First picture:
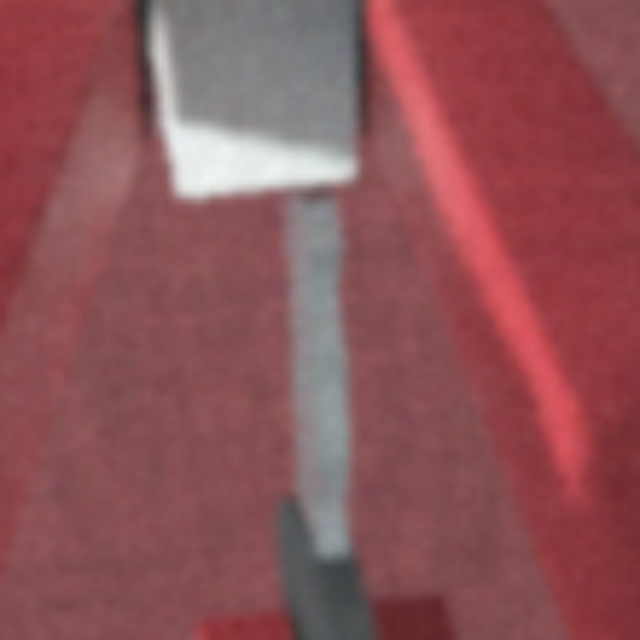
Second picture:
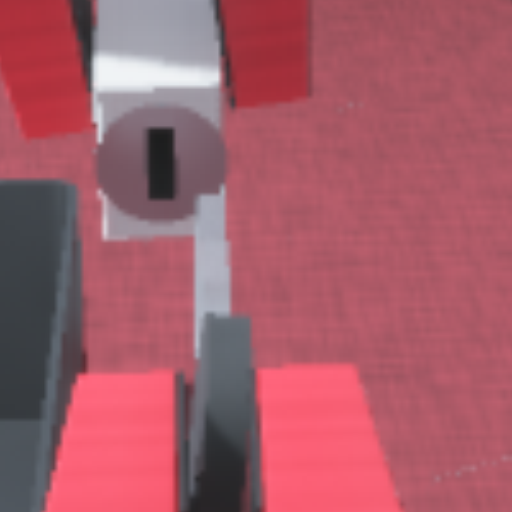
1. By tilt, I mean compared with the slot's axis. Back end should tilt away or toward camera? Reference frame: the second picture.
away

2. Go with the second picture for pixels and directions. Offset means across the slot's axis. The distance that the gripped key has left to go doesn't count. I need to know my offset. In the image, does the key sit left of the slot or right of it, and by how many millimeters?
Right of it, 4.6 mm

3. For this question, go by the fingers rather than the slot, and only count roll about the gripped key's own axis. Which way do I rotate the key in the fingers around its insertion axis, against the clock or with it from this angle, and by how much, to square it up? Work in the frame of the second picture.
Against the clock, 7°

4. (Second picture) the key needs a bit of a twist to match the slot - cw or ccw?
ccw
